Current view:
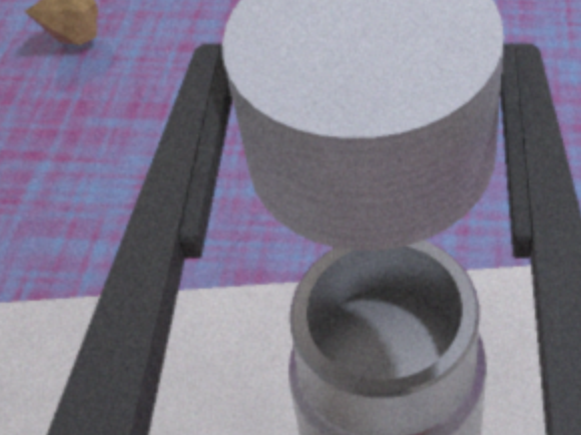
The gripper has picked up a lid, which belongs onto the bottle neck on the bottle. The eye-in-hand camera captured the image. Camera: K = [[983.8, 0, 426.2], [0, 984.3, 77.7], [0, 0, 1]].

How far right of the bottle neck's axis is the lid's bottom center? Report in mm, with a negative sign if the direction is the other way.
-0.5
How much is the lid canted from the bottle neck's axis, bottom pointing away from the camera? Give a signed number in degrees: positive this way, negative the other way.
1
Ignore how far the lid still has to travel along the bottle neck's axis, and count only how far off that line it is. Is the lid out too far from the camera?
Yes
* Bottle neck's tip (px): (384, 307)
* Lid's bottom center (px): (372, 148)
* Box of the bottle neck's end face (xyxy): [293, 234, 475, 392]
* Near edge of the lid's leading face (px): (378, 251)
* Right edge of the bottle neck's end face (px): (475, 301)
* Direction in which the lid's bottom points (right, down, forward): [0.01, 0.70, 0.71]
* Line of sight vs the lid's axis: 40 degrees
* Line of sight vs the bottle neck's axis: 33 degrees
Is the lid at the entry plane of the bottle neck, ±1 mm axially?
No
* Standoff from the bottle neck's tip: 37.5 mm
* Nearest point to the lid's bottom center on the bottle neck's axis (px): (377, 169)
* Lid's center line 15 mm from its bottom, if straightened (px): (368, 78)
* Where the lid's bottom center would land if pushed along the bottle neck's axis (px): (380, 288)
